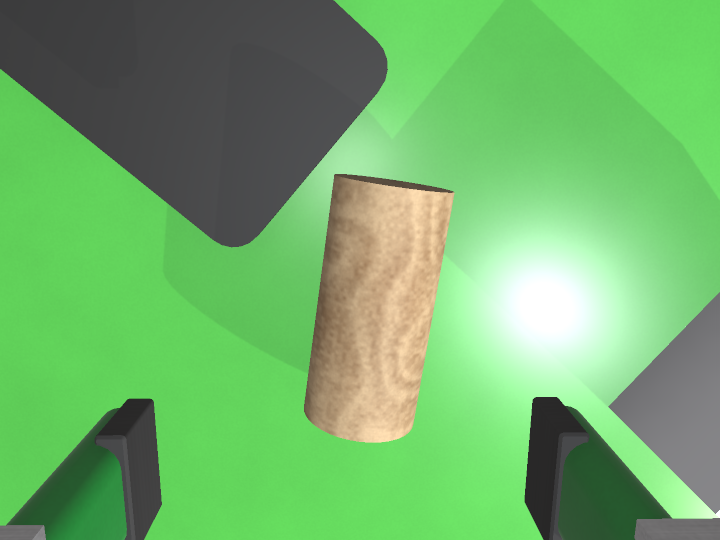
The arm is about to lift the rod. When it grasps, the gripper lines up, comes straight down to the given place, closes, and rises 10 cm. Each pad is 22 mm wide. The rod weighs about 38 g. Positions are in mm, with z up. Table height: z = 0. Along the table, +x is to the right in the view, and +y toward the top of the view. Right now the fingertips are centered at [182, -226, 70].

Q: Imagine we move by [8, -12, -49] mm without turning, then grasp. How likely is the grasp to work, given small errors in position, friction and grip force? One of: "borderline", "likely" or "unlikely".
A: borderline
